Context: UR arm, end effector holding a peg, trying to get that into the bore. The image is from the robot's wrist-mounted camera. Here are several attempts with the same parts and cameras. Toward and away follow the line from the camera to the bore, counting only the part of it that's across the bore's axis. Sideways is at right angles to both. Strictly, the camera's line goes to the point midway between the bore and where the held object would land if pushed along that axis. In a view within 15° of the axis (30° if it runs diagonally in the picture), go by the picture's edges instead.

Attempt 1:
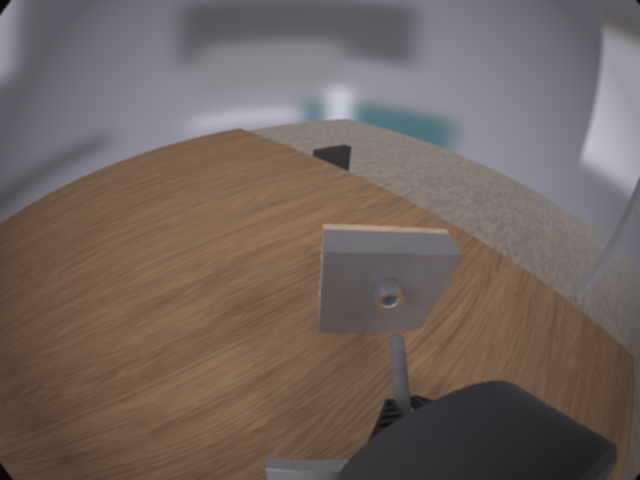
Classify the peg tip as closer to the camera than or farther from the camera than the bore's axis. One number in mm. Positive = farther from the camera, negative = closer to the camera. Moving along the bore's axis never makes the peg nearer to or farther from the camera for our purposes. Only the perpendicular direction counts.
6.3
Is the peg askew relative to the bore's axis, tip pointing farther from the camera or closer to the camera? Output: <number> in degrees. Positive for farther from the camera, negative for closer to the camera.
-4

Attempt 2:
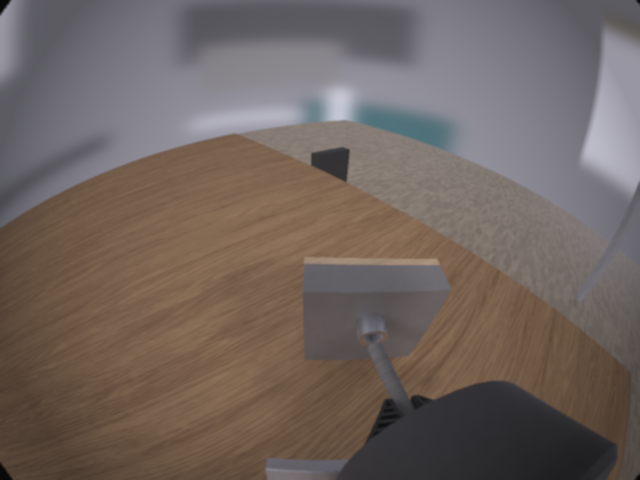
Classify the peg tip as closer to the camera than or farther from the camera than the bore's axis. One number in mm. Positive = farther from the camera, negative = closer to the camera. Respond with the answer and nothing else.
1.6
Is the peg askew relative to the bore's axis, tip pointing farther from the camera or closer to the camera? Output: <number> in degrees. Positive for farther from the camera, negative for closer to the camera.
1

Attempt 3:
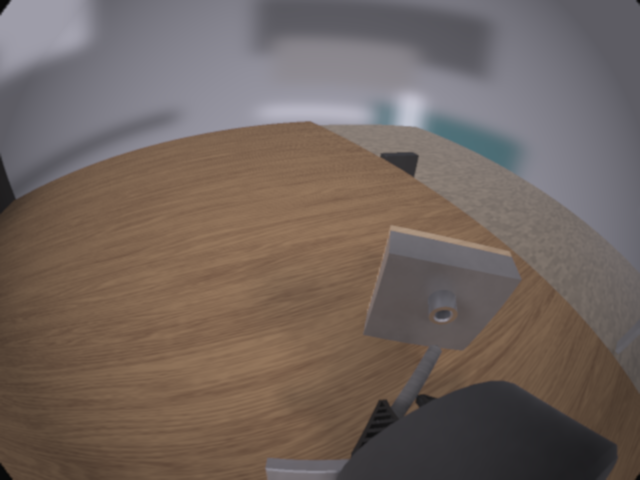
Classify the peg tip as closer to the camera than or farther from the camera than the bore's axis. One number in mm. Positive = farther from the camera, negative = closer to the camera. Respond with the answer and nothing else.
13.1
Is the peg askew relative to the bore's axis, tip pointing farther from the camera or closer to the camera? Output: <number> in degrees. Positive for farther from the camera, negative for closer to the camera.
10

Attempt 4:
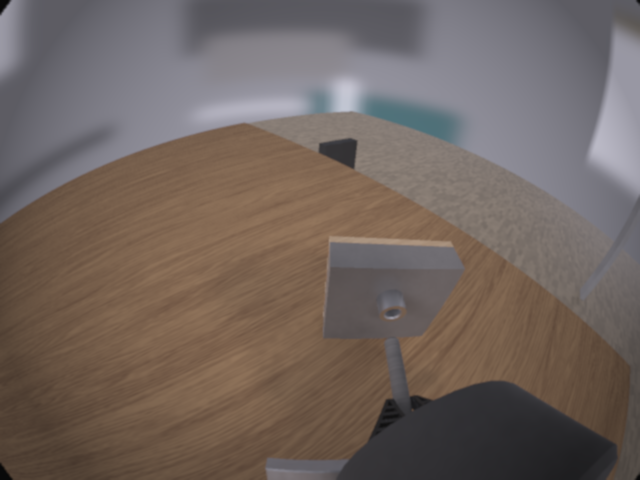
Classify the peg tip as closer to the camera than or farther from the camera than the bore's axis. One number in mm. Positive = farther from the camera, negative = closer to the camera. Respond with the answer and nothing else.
0.2
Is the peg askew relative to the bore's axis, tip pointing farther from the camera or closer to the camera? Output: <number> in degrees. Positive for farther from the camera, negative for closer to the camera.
2
